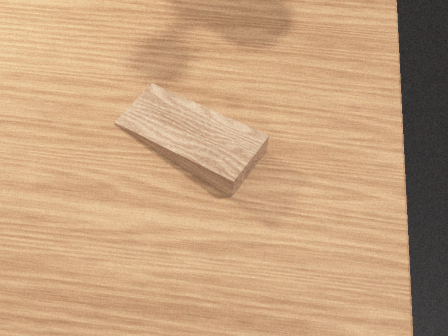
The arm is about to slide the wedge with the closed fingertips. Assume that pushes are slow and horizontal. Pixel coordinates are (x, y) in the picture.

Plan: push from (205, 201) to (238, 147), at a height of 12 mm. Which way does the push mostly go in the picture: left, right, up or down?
up

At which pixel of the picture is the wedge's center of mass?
(205, 141)

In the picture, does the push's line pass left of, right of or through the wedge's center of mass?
Right of it

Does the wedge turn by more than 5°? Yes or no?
Yes
